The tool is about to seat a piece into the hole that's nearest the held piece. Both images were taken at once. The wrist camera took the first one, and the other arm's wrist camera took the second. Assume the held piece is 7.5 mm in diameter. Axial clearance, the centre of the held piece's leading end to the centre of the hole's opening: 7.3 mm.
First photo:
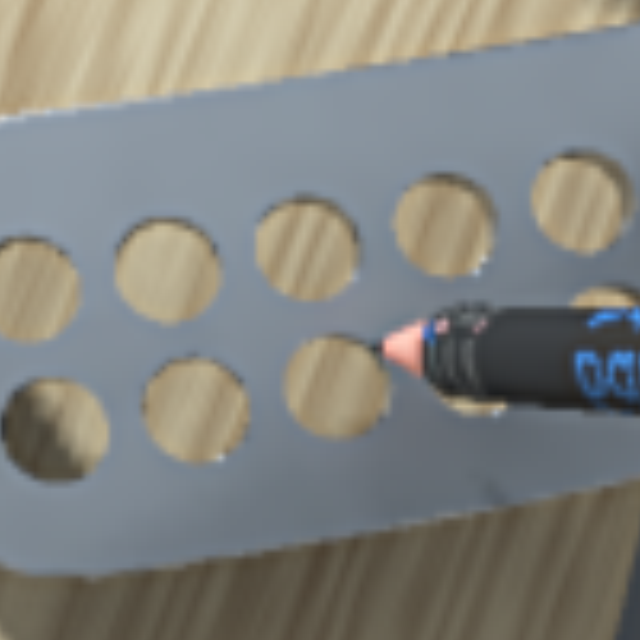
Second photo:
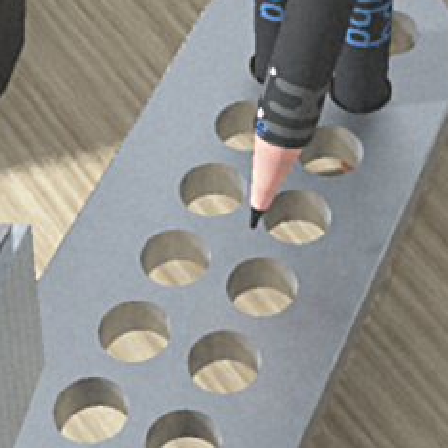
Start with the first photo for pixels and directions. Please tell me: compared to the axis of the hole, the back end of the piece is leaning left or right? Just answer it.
right
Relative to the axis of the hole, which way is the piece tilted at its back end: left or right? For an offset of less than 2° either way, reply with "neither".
right
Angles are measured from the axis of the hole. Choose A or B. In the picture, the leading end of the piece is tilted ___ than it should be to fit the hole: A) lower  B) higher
B
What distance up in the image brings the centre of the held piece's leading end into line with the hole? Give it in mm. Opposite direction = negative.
-3.3
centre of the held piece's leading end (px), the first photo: [376, 347]
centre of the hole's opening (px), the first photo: [338, 386]
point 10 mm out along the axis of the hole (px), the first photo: [346, 382]
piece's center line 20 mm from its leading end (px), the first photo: [490, 354]
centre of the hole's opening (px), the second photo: [261, 286]
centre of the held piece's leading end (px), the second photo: [252, 227]
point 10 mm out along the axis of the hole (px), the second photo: [260, 240]
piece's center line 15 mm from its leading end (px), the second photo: [281, 132]
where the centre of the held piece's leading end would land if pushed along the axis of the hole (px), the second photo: [253, 260]
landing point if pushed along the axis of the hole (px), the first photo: [369, 351]
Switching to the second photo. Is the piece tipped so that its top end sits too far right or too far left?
right
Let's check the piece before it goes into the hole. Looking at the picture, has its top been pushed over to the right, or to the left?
Right
